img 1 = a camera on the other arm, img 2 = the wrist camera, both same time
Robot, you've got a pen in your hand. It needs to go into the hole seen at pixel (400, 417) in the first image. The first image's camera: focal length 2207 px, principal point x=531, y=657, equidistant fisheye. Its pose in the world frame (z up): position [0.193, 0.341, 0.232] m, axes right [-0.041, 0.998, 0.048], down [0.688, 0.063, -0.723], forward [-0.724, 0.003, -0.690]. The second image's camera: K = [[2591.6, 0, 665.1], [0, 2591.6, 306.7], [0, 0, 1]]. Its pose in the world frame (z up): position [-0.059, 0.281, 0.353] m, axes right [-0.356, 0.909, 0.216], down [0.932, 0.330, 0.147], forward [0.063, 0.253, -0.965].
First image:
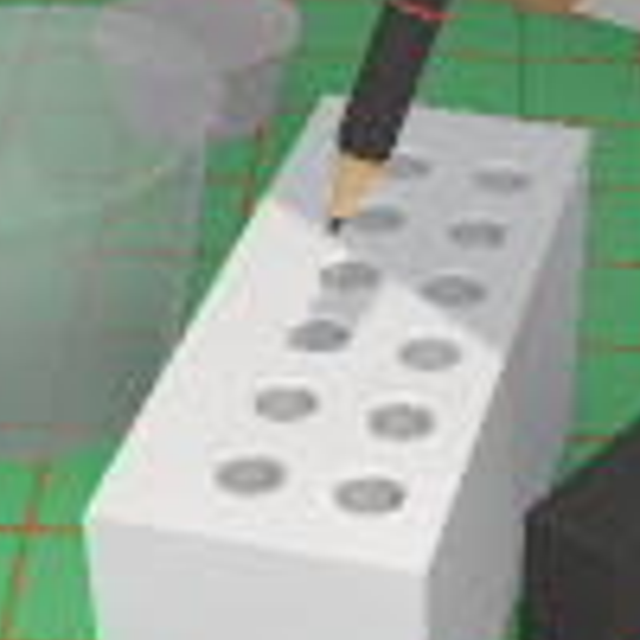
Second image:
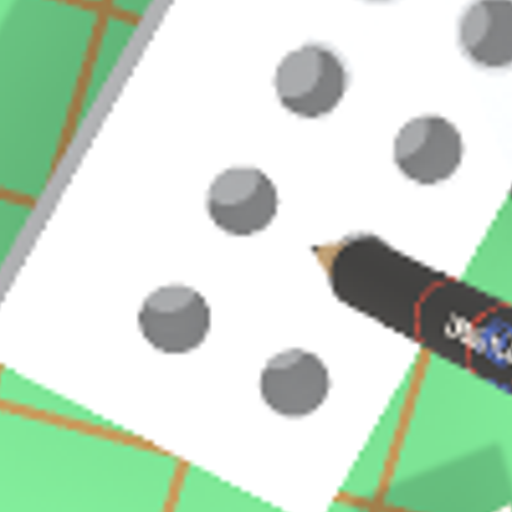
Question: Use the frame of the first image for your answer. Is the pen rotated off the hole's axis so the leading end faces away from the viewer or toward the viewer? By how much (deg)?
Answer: 0°
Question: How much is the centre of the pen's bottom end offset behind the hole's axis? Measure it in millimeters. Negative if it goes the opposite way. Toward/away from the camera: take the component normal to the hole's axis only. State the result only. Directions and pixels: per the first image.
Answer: 3
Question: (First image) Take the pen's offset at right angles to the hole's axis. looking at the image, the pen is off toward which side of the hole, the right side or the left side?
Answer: the left side
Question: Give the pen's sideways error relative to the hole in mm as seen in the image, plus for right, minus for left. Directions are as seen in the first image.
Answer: -9 mm
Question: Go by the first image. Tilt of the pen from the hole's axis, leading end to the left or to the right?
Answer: left
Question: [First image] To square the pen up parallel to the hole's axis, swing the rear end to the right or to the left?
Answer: left
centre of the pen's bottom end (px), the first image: x=330, y=236
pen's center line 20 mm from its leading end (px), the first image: x=380, y=100
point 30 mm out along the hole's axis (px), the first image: x=403, y=220
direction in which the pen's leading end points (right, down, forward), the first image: [-0.34, 0.69, 0.63]
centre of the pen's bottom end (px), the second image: x=313, y=248
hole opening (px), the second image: x=362, y=267
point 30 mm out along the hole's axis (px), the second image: x=392, y=305
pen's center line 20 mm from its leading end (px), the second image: x=389, y=287
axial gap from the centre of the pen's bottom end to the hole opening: 26 mm
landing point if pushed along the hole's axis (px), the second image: x=294, y=220
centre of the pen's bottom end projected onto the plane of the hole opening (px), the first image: x=332, y=401
